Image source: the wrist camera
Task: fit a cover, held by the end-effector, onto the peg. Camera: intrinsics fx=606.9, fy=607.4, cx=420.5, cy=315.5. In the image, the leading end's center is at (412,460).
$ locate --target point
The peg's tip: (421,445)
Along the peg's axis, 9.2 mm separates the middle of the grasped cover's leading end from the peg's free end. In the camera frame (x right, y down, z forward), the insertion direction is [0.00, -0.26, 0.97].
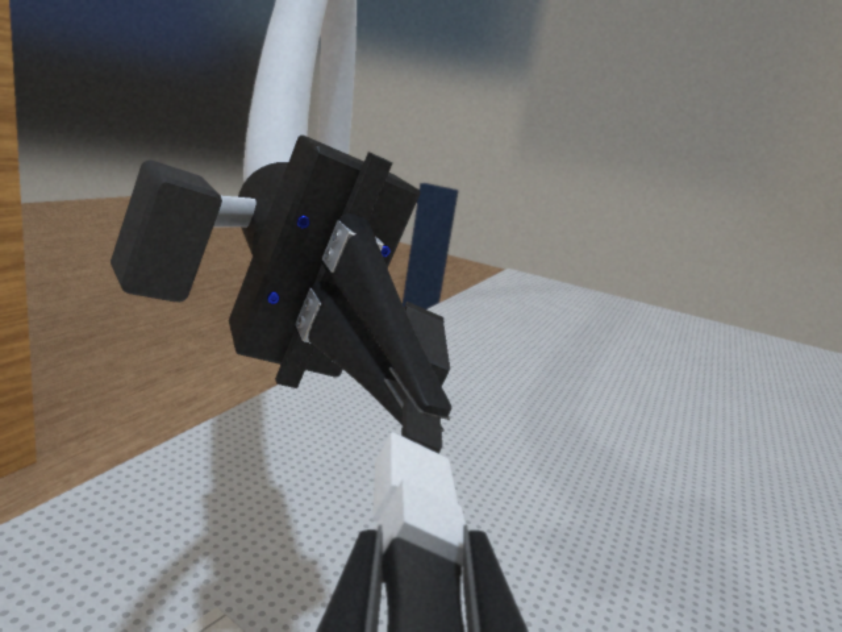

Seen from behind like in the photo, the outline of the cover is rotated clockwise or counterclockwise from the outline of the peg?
clockwise
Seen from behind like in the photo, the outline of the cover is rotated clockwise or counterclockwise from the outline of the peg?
clockwise
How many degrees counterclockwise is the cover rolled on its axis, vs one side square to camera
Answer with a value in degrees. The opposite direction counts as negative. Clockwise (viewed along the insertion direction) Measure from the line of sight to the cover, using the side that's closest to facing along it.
-33
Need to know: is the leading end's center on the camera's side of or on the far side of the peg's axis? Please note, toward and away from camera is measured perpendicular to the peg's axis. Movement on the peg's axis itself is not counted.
Camera's side
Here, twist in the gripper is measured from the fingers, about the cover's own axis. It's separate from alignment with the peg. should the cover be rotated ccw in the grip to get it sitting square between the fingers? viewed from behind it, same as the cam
yes
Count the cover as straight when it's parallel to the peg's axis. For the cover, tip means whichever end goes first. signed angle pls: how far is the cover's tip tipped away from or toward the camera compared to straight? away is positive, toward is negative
+2°
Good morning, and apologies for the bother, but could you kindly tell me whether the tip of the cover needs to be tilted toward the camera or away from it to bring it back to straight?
Toward
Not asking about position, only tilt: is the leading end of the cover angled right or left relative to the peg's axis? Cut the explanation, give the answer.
Left
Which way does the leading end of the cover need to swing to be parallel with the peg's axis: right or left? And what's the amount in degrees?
Right, 3°
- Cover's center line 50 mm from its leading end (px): (426,624)
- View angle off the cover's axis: 27°
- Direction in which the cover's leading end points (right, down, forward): [-0.05, -0.23, 0.97]
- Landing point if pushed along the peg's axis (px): (412,441)
